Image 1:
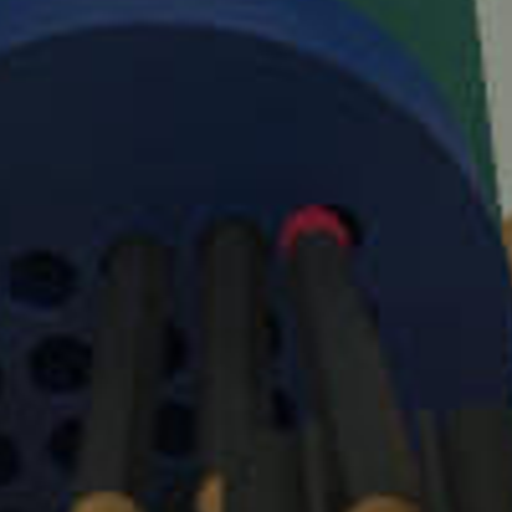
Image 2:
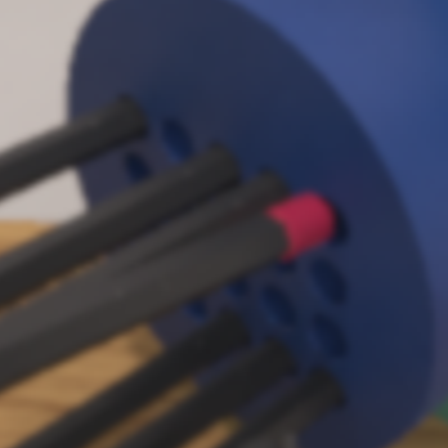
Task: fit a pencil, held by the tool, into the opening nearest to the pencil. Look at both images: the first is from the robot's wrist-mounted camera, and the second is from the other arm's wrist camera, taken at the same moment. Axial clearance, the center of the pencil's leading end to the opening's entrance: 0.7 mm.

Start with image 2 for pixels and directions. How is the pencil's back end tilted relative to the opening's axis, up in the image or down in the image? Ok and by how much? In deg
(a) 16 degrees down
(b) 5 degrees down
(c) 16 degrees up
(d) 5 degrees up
d
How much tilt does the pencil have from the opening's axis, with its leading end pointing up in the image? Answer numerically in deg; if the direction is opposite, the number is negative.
-5
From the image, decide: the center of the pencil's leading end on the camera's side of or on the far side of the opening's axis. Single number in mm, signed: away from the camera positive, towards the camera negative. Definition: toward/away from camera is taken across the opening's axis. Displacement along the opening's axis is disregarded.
1.0
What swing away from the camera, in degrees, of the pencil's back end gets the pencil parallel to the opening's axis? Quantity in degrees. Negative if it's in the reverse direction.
8
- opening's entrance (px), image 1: (328, 236)
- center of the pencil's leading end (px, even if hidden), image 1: (313, 236)
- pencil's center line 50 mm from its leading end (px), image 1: (338, 347)
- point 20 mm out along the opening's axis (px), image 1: (336, 298)
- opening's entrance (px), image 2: (327, 222)
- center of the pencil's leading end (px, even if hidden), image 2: (316, 217)
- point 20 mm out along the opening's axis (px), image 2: (246, 272)
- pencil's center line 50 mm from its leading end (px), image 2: (93, 317)
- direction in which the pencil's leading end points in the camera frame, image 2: [0.60, -0.33, 0.73]
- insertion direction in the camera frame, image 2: [0.64, -0.44, 0.63]
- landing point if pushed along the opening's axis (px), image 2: (319, 215)
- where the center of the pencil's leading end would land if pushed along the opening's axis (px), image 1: (313, 234)
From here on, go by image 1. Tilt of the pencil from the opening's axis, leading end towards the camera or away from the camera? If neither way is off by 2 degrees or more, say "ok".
away
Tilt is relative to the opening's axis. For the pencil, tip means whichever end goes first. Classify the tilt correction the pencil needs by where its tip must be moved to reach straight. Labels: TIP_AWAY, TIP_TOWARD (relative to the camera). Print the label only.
TIP_TOWARD
